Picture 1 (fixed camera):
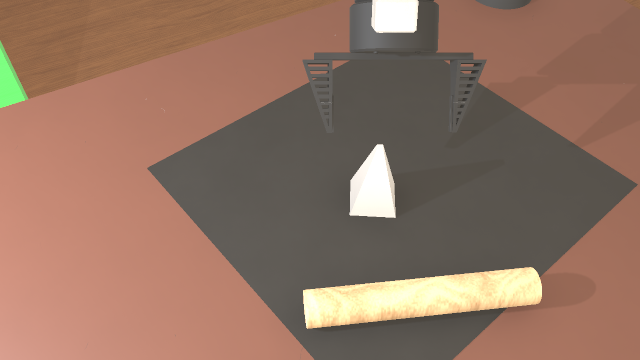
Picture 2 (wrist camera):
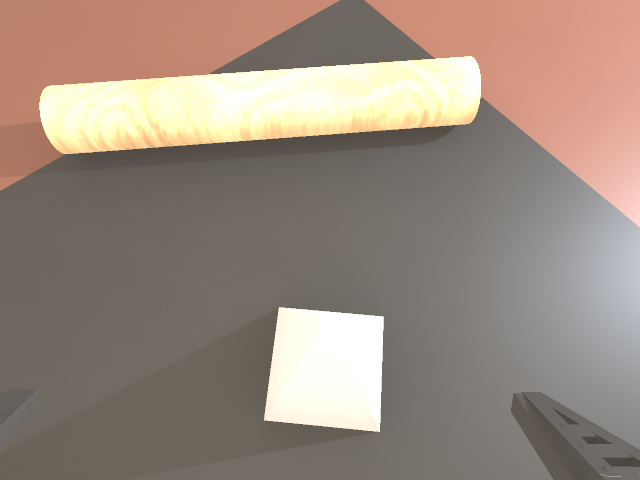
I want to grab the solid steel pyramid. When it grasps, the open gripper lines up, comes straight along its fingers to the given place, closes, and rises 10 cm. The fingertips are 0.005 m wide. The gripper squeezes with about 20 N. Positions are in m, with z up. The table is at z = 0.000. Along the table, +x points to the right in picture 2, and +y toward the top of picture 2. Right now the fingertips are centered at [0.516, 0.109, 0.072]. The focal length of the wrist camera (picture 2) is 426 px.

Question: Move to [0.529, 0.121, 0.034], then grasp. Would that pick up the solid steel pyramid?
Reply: Yes

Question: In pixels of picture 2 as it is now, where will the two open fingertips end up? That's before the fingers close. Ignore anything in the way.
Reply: [166, 365] and [495, 367]

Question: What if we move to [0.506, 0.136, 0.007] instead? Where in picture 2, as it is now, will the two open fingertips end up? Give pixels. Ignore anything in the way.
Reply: [135, 333] and [401, 335]
